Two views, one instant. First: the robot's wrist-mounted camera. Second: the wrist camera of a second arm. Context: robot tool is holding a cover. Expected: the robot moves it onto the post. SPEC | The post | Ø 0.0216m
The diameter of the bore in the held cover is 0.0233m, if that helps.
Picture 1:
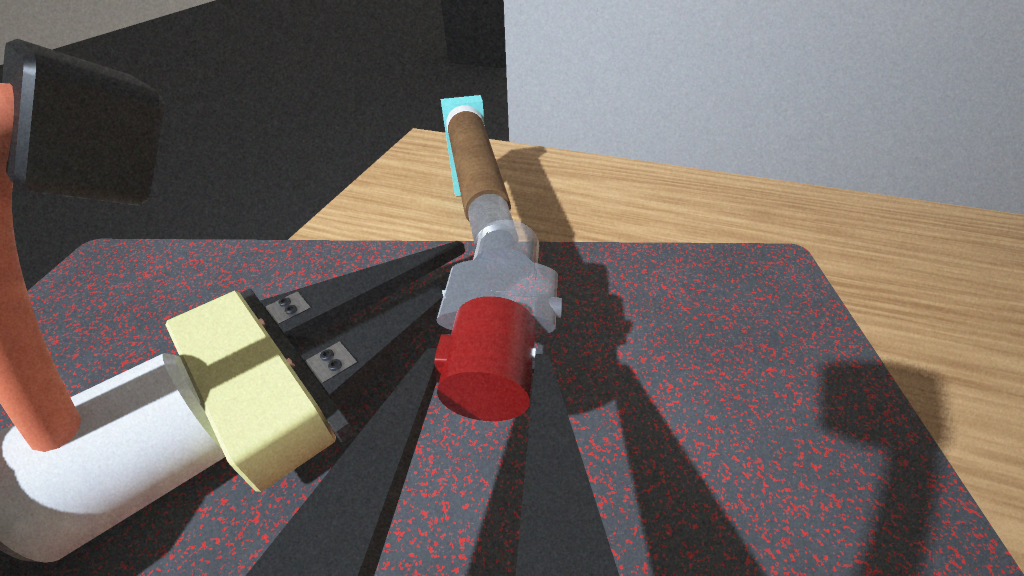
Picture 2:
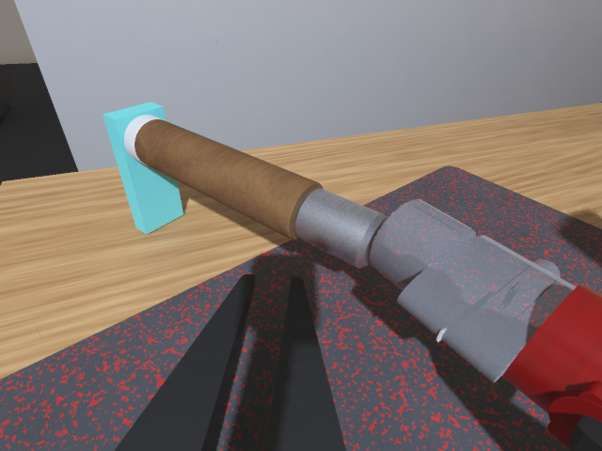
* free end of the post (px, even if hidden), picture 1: (497, 244)
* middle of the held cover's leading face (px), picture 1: (508, 244)
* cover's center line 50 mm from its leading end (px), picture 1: (495, 326)
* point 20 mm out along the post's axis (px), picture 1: (504, 272)
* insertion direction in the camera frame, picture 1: [-0.20, -0.69, 0.69]
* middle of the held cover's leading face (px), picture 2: (398, 235)
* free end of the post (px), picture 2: (375, 243)
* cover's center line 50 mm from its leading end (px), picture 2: (545, 334)
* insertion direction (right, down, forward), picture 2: [-0.80, -0.39, 0.46]
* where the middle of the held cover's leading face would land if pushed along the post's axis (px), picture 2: (383, 228)
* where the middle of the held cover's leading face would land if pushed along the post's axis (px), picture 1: (506, 236)
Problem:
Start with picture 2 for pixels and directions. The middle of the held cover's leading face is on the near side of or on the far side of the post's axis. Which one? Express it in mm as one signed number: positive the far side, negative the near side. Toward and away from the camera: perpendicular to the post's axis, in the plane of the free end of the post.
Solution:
+1.0
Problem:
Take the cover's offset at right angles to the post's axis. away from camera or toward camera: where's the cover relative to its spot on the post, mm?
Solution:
away from camera, 1.0 mm
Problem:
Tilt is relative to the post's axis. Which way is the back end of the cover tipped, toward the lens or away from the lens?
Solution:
Toward the lens
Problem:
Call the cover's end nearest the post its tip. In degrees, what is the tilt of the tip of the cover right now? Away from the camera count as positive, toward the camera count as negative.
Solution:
+13°
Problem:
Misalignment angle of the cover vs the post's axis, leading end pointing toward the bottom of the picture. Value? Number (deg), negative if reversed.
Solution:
-10
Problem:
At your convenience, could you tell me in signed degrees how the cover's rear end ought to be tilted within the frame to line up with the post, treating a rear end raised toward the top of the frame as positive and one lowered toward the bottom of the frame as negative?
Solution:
+10°
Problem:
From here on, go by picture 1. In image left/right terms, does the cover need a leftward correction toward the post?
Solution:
Yes
